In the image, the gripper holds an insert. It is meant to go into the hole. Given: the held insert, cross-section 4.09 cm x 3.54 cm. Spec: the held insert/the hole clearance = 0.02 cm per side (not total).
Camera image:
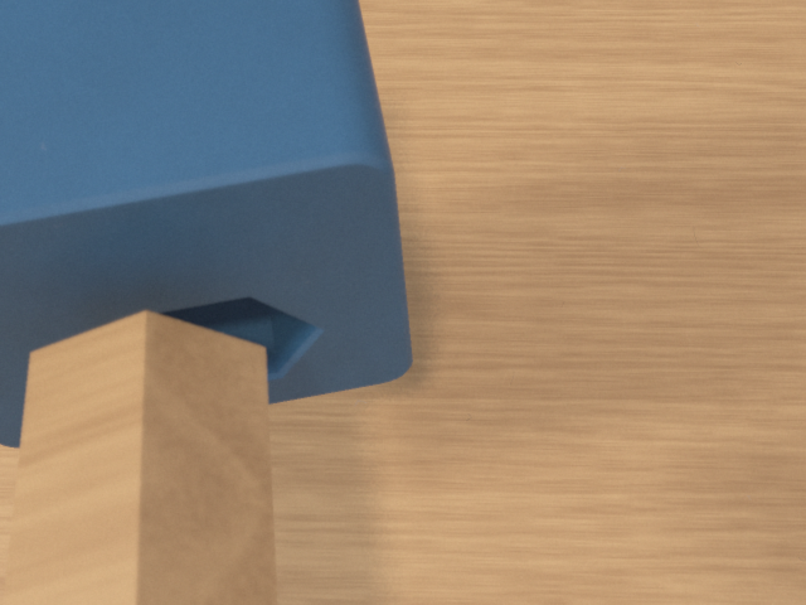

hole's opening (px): [210, 351]
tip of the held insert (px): [154, 379]
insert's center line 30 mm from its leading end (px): [149, 552]
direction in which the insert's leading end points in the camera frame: [-0.11, -0.80, 0.59]
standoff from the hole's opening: 0.0138 m
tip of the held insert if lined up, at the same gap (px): [217, 419]
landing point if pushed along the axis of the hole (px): [148, 304]
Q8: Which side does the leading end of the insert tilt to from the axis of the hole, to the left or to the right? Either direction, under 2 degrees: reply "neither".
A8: right
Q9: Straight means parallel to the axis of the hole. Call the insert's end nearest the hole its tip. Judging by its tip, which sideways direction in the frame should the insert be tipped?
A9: Left
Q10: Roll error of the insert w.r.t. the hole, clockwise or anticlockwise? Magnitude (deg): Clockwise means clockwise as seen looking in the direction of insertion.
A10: anticlockwise, 18 degrees
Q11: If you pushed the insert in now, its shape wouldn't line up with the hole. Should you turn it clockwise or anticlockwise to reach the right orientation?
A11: Turn it clockwise.
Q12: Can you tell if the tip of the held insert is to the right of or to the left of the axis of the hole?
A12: left
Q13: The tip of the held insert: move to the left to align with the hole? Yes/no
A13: no
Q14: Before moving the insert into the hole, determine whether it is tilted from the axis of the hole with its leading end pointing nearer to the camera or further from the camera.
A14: further
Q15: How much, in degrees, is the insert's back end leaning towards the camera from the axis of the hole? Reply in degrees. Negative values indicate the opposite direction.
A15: 9
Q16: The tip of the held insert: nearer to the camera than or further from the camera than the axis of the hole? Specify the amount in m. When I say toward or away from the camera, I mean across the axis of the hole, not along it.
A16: nearer, 0.0211 m
